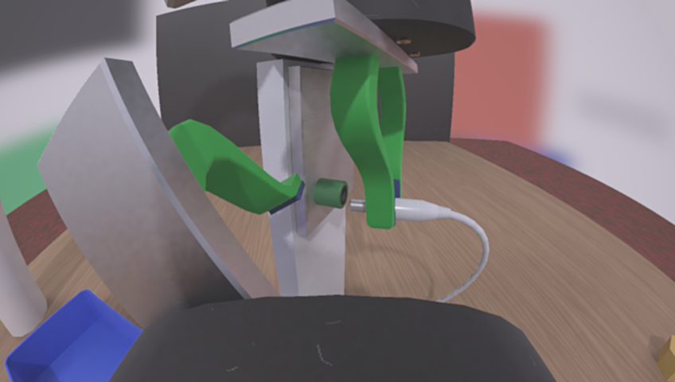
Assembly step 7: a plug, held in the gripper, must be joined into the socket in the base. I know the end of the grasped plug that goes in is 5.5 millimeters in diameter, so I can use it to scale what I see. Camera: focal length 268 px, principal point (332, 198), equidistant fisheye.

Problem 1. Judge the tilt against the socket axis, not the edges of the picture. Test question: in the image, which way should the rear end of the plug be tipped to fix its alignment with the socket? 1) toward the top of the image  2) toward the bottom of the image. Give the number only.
2
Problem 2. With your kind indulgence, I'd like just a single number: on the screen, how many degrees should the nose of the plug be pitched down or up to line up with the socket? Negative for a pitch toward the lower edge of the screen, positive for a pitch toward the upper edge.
+4°
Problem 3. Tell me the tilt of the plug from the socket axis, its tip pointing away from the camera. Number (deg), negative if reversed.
-11
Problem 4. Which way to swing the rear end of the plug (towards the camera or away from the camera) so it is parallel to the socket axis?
Towards
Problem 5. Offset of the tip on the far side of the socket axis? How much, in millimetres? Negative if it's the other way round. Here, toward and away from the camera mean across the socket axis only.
+0.6
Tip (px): (349, 205)
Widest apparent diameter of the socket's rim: 13 px
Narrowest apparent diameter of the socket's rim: 4 px
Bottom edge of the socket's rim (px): (342, 201)
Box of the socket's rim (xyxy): [341, 188, 346, 201]
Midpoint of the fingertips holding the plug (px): (385, 218)
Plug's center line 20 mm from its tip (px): (393, 208)
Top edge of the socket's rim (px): (344, 188)
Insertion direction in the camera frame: [-0.92, -0.15, 0.36]
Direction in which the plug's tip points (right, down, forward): [-0.98, -0.08, 0.18]
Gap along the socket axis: 3.1 mm
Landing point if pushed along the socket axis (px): (342, 203)
